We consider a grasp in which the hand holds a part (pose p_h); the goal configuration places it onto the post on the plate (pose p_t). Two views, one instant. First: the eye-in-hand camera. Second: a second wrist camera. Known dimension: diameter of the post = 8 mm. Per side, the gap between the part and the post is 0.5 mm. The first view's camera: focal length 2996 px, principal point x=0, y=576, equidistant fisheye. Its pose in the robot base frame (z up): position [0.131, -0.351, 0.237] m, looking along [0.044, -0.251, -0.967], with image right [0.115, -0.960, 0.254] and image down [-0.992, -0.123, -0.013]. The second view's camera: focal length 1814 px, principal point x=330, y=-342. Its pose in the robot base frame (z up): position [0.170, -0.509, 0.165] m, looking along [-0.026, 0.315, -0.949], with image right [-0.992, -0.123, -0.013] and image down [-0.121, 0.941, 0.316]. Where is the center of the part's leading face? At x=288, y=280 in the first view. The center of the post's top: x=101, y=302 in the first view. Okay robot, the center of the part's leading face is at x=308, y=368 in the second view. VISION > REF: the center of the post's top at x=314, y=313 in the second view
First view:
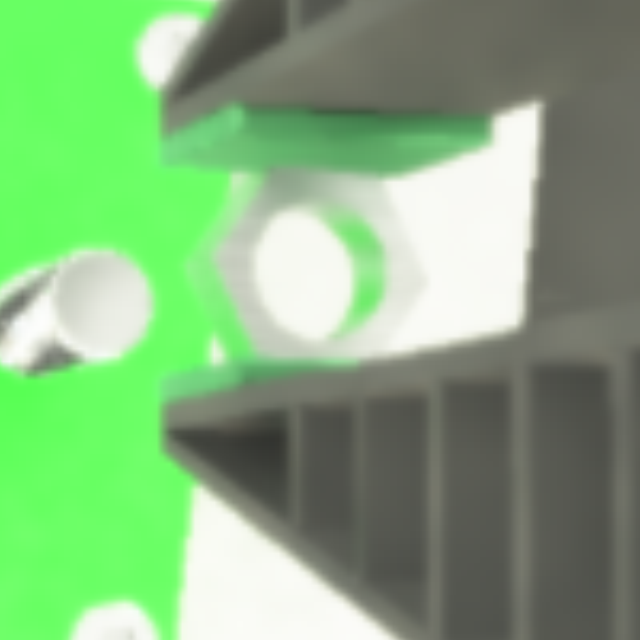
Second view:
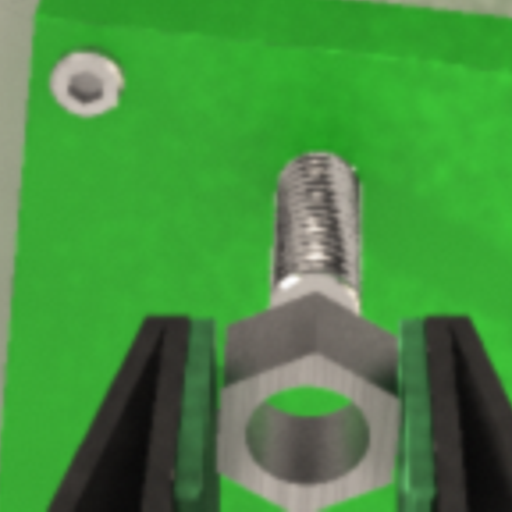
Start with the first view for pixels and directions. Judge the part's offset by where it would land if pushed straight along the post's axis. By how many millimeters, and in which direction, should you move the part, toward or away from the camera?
8 mm toward the camera

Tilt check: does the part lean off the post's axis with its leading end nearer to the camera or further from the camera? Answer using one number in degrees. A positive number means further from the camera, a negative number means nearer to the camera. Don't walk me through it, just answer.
+2
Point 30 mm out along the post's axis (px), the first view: x=243, y=253
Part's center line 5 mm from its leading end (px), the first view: x=313, y=272
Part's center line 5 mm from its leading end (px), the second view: x=308, y=417
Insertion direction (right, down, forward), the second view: [0.01, -0.32, 0.95]
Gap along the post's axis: 16 mm
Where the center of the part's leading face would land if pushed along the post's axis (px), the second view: x=313, y=233
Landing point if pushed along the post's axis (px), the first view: x=208, y=304

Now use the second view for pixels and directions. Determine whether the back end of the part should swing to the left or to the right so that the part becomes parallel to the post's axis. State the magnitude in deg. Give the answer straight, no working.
Left, 1°
